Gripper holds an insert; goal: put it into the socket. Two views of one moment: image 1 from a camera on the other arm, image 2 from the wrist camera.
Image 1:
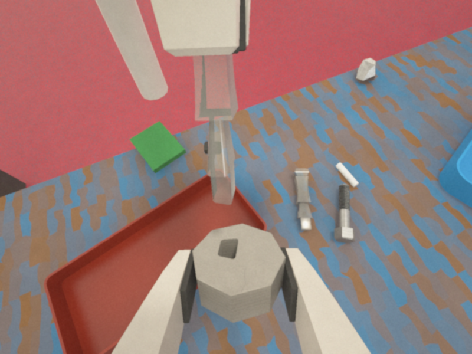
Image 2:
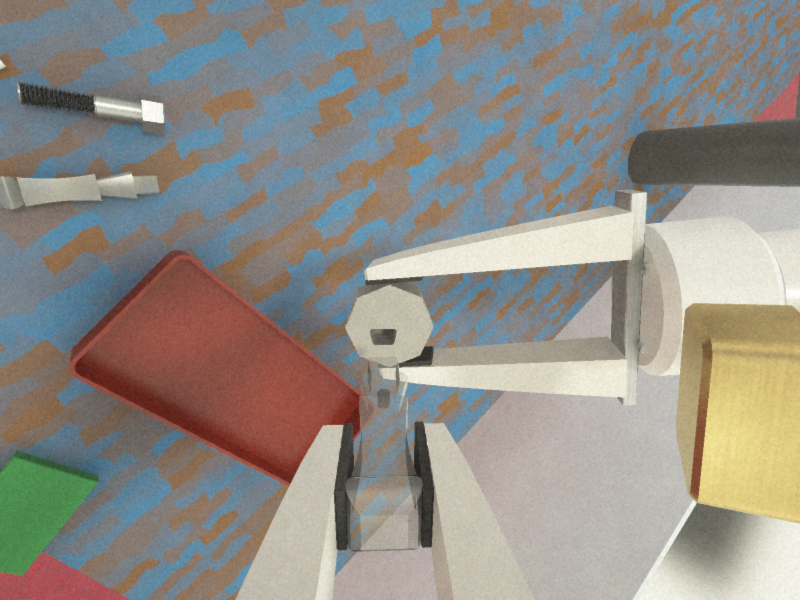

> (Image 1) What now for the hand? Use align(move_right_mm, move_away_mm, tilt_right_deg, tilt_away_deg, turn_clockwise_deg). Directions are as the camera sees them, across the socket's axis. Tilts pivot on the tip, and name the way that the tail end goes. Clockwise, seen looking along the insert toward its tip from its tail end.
align(0.0, 0.0, 0, 0, 0)
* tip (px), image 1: (224,196)
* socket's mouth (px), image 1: (228,247)
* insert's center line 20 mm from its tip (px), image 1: (220,146)
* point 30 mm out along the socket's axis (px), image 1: (223,188)
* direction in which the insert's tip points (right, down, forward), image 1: [0.04, 0.88, 0.48]
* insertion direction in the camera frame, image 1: [0.04, 0.88, 0.48]
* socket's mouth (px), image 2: (383,337)
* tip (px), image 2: (383,364)
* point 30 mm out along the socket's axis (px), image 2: (383,369)
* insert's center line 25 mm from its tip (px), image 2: (383,400)
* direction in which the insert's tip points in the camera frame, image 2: [-0.04, -0.32, 0.95]
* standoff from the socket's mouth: 26.4 mm
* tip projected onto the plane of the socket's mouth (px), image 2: (383,337)
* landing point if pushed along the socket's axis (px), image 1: (228,247)
